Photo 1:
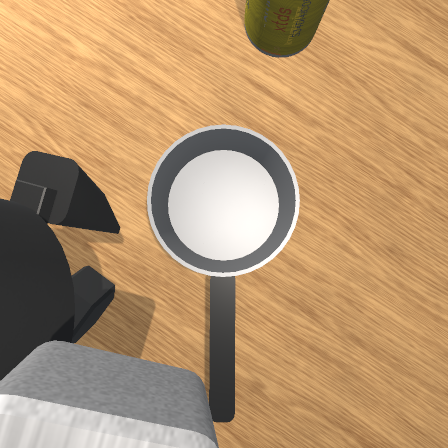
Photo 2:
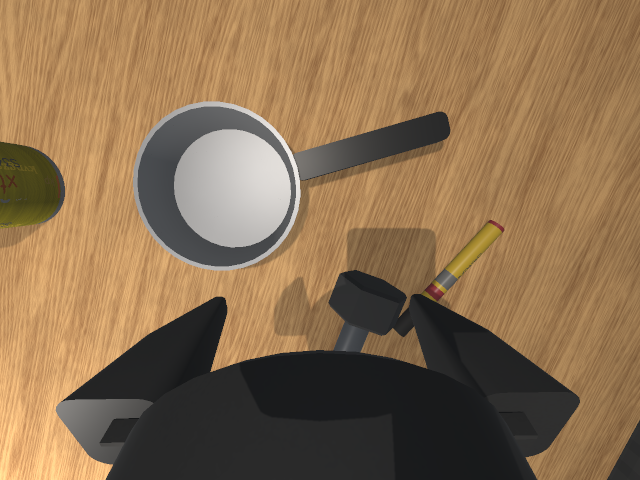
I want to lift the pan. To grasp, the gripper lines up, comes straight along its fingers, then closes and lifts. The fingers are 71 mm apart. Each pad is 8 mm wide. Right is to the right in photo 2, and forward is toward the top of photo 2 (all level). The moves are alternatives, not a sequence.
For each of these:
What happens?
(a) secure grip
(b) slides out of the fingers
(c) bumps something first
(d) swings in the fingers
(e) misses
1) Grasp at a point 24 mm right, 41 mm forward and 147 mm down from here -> c
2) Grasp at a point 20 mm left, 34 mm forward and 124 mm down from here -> e
